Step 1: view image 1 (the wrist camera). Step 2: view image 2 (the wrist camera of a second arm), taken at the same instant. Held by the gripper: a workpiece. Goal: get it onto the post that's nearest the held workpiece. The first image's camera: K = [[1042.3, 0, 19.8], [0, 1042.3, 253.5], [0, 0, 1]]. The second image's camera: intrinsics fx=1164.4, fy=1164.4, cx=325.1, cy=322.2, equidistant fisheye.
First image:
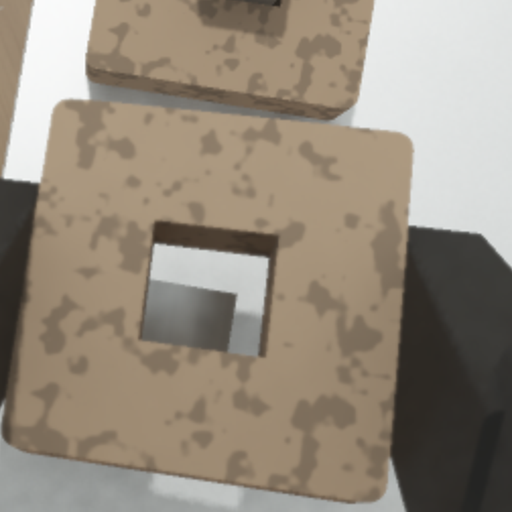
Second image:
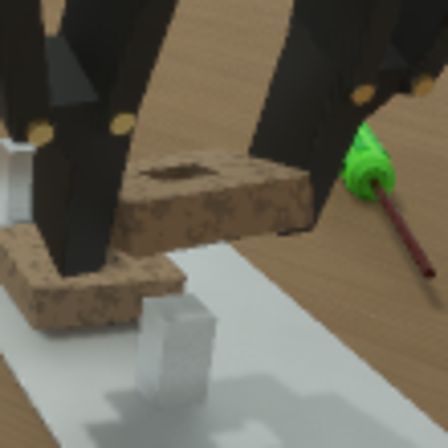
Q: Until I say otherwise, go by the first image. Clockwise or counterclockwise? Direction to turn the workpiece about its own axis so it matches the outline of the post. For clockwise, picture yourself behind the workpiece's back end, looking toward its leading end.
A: Clockwise
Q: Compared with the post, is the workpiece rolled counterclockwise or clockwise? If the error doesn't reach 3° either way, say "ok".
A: ok
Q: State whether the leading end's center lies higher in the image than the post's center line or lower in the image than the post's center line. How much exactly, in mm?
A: 3.5 mm higher
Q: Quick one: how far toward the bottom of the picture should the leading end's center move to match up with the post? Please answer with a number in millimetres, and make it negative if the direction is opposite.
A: 3.5
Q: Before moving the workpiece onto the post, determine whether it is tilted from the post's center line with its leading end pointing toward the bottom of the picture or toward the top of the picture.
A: Down
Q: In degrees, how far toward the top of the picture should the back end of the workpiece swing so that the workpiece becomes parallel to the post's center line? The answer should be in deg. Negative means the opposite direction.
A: -12
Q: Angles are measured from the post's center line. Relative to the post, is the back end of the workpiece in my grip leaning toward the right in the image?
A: No
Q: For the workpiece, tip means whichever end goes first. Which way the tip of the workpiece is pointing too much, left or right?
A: It points too much to the right.
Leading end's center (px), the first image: (204, 306)
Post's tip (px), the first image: (185, 330)
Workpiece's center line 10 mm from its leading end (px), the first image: (208, 288)
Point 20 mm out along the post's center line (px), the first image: (203, 336)
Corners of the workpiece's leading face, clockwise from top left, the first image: (62, 128), (393, 164), (365, 506), (10, 450)
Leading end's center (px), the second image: (181, 222)
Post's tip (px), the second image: (180, 307)
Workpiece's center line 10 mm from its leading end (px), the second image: (179, 176)
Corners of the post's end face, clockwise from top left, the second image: (143, 298), (193, 293), (217, 317), (165, 322)
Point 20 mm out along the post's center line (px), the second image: (191, 220)
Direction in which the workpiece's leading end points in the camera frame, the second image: [0.02, 0.95, 0.32]
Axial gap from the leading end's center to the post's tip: 18.2 mm
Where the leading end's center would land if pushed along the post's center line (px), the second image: (172, 301)
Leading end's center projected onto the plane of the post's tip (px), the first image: (187, 304)
